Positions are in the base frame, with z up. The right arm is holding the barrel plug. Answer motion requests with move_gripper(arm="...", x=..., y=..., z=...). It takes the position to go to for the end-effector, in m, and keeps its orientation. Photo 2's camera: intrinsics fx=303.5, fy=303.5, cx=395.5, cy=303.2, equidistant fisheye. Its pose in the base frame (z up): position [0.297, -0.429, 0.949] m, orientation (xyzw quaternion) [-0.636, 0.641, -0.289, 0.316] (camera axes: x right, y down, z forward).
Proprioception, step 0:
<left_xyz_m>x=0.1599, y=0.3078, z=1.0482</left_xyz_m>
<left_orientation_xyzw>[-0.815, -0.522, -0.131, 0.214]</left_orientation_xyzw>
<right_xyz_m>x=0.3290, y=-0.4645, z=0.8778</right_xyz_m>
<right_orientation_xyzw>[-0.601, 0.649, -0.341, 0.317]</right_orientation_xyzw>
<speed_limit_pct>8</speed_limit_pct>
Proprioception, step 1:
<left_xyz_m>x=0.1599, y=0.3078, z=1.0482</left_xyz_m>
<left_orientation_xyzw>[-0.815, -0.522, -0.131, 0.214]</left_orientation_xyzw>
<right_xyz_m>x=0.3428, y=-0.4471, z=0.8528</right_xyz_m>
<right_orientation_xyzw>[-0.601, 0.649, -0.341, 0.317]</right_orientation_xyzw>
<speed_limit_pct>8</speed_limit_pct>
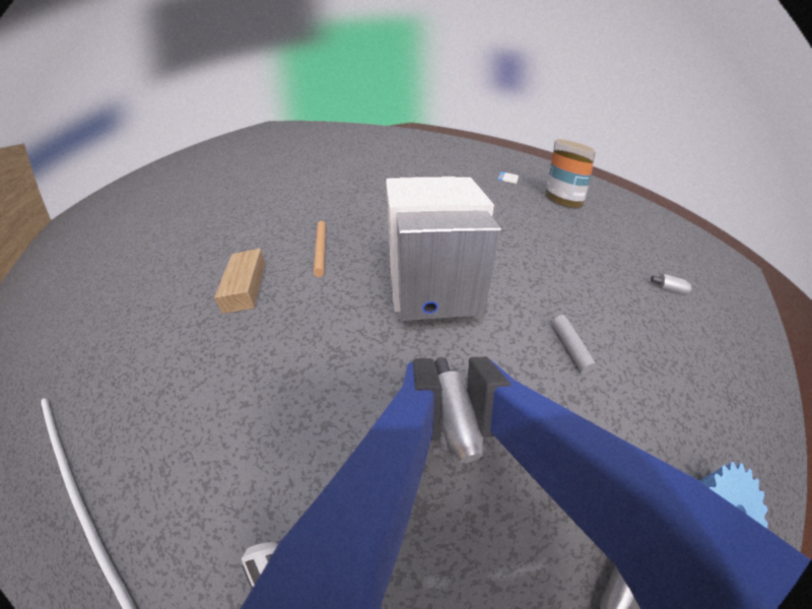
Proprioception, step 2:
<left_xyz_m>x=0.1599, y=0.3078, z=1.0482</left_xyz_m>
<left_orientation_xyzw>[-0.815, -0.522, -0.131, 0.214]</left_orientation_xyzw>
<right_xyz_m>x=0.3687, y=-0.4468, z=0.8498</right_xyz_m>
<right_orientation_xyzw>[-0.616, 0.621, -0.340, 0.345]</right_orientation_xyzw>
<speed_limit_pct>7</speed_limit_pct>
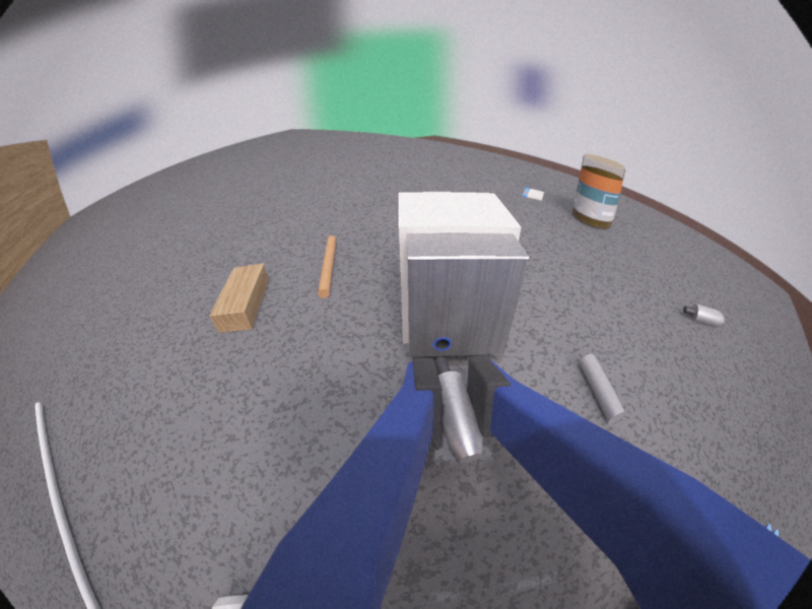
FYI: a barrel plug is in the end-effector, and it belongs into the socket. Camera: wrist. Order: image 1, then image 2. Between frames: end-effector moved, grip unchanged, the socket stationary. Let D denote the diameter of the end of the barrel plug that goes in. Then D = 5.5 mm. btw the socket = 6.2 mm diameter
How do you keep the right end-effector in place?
move_gripper(arm="right", x=0.3687, y=-0.4468, z=0.8498)
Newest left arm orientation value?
[-0.815, -0.522, -0.131, 0.214]
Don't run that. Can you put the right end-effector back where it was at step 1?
move_gripper(arm="right", x=0.3428, y=-0.4471, z=0.8528)
